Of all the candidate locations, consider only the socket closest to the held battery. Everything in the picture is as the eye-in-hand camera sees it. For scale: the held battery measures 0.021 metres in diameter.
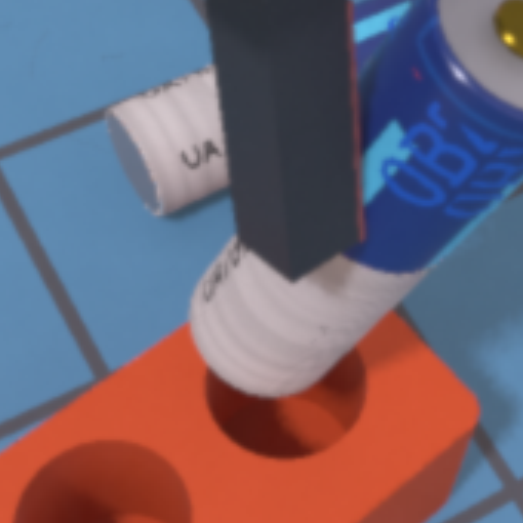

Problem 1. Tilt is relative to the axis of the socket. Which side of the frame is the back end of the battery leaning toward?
Right
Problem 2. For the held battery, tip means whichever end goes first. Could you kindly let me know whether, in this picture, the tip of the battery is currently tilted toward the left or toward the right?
The tip is tilted toward the left.
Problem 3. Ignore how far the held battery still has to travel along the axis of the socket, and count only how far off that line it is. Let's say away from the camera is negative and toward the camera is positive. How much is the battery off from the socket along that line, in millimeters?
-2 mm
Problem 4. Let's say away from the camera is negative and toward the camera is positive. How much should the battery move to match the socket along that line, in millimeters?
+2 mm
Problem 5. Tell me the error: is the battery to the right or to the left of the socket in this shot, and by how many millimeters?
To the left, 4 millimeters
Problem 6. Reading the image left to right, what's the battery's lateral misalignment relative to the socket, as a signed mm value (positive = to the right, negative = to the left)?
-4 mm
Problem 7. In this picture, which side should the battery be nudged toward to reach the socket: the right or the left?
It should be nudged toward the right.
